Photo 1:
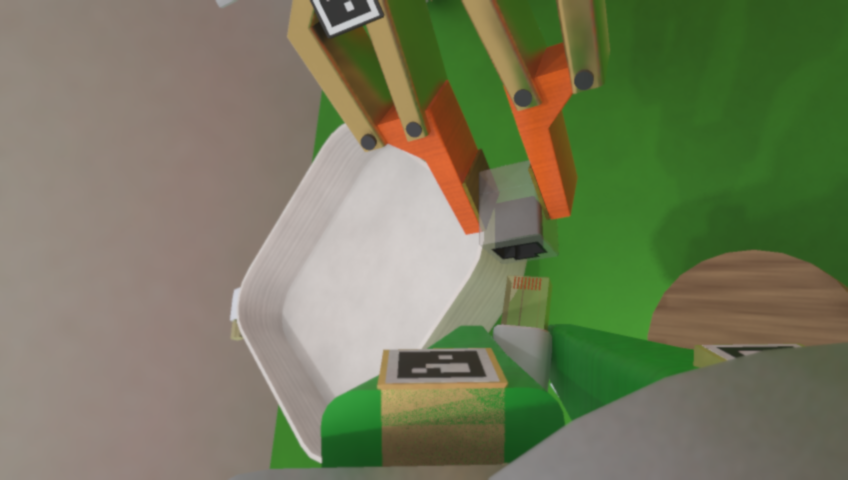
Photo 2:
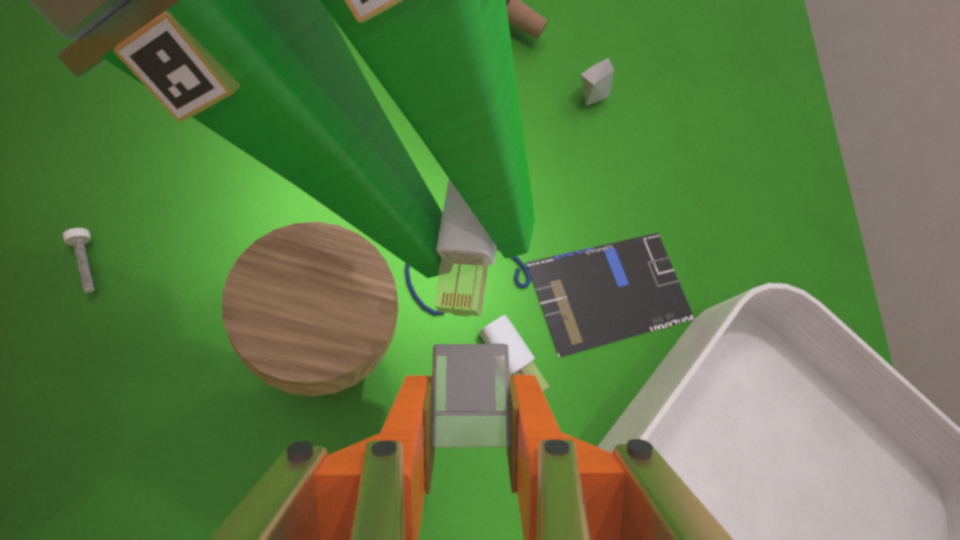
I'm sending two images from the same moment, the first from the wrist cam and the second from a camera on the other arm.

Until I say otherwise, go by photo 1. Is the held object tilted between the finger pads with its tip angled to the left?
No
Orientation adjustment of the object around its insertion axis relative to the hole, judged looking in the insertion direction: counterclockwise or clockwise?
counterclockwise
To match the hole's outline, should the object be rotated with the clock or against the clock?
against
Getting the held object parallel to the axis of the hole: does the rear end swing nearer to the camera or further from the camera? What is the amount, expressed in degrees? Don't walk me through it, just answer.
1° nearer
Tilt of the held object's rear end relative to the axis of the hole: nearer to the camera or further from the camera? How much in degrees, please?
1° further
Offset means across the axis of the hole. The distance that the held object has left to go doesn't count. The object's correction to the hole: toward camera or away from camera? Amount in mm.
Away from camera, 2.7 mm.
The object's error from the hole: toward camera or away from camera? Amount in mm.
Toward camera, 2.7 mm.
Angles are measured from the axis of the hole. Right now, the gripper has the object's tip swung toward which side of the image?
Right
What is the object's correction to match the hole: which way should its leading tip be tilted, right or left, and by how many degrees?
Left, 8 degrees
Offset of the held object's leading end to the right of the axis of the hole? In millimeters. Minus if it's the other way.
+2.7
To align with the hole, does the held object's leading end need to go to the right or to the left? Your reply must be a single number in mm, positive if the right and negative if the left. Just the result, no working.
-2.7
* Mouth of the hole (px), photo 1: (519, 250)
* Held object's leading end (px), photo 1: (530, 279)
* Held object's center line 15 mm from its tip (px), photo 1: (523, 331)
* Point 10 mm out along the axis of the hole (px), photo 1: (520, 283)
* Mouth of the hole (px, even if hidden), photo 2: (470, 350)
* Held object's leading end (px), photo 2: (457, 311)
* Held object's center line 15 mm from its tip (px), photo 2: (465, 258)
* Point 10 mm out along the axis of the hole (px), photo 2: (470, 312)
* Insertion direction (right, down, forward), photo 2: [0.01, 0.95, -0.32]
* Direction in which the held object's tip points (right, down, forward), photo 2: [-0.13, 0.95, -0.29]
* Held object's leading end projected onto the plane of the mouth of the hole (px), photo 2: (457, 349)
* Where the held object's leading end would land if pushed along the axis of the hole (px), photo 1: (528, 246)
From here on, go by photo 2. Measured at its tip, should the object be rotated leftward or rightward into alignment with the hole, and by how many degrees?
Rightward, 8°
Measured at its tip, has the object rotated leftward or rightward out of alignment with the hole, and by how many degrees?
Leftward, 8°
